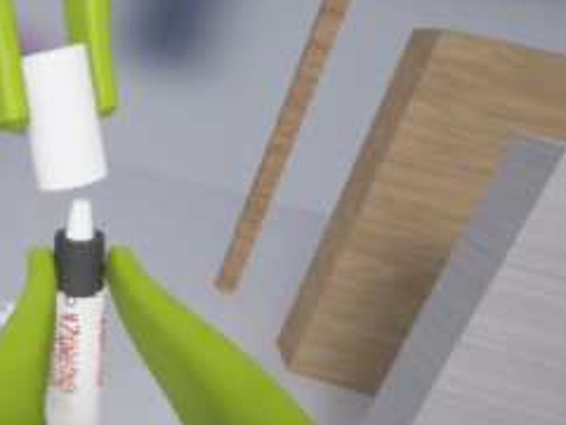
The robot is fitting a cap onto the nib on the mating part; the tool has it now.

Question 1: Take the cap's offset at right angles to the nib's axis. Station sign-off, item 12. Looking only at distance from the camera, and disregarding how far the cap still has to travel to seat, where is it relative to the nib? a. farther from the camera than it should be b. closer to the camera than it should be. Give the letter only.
a

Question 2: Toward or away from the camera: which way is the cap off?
Away from the camera

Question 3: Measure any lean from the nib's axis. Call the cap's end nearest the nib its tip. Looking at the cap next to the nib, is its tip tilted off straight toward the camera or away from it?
Its tip is tilted off toward the camera.

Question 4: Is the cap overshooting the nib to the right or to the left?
left

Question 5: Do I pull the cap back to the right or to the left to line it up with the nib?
right

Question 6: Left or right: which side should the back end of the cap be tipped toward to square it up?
Right

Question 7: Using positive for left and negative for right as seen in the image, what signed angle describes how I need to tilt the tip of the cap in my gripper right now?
12°
